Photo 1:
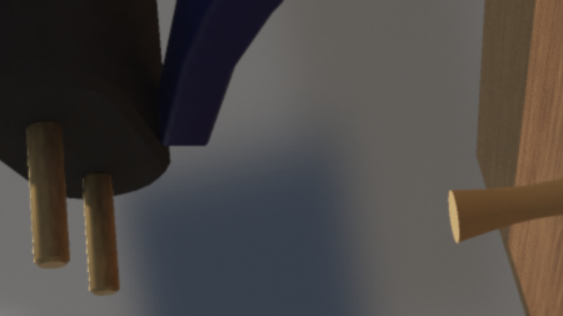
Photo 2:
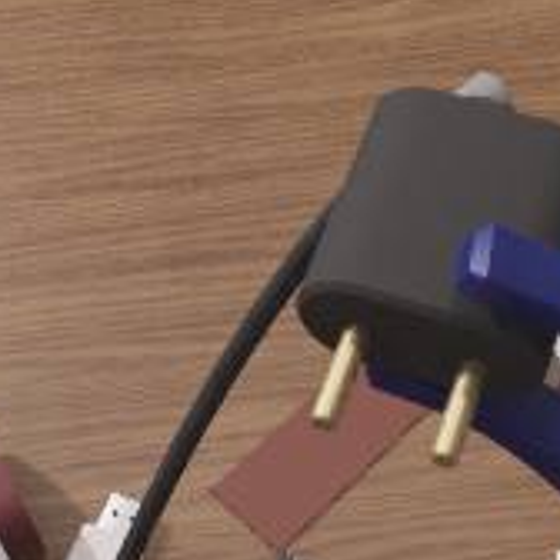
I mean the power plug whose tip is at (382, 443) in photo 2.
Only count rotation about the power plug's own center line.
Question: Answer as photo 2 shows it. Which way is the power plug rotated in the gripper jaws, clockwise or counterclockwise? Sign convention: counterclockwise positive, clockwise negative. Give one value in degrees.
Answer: 23
